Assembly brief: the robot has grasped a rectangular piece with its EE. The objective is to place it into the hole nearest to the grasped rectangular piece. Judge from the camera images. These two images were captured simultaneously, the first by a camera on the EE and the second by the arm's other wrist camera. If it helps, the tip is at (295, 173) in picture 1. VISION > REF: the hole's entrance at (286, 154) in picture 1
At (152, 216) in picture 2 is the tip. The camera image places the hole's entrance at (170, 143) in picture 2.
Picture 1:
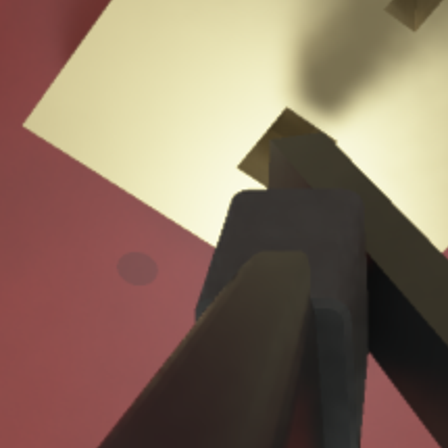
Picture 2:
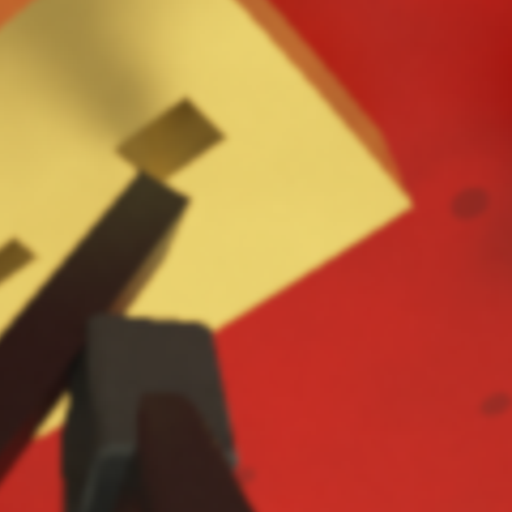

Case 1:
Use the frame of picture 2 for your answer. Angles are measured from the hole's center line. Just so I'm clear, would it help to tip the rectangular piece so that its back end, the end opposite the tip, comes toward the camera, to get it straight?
No

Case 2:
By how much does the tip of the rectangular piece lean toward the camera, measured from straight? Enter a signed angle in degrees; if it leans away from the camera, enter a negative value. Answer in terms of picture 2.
-10.4°

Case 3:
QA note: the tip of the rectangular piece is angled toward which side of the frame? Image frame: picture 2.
Right

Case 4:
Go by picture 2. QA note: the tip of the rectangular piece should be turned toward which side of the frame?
Left

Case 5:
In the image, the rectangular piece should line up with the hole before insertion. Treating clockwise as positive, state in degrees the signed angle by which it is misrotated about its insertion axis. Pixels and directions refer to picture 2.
-32.3°

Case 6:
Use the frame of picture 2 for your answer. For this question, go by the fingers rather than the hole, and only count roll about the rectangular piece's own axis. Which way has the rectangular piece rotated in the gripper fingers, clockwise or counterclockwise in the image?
Clockwise

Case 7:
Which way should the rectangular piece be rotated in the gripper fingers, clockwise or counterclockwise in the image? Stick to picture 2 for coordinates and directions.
Counterclockwise

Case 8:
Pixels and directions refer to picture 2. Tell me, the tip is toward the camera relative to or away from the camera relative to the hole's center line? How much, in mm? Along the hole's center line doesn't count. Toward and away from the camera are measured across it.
Away, 1.9 mm

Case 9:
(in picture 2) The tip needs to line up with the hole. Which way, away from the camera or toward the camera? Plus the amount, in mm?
Toward, 1.9 mm
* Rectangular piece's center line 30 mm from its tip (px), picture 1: (438, 341)
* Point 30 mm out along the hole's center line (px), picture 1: (246, 325)
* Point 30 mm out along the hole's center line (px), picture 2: (205, 350)
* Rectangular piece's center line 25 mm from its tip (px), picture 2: (34, 366)
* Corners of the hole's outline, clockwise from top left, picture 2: (112, 149), (186, 95), (228, 137), (155, 189)
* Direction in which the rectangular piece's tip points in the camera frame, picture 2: [0.49, -0.55, 0.67]
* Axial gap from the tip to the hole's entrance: 9.1 mm
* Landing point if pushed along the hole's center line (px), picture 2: (144, 162)
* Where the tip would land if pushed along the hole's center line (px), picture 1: (304, 132)

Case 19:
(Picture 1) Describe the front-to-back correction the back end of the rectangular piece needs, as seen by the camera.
Leaning away from the camera

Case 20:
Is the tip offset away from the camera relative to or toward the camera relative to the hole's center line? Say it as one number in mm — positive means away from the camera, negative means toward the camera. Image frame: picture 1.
-3.3
